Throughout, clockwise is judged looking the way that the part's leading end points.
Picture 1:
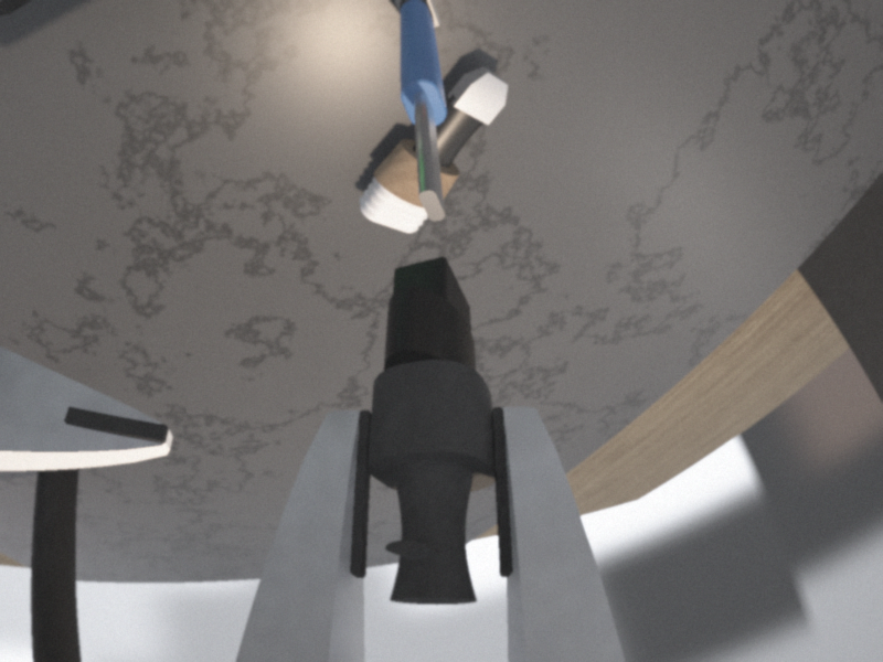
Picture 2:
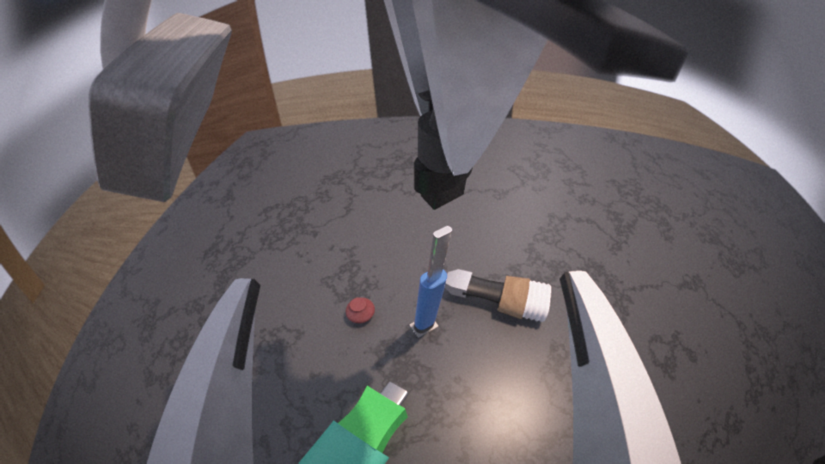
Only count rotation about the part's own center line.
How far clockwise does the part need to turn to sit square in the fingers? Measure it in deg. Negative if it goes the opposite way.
17
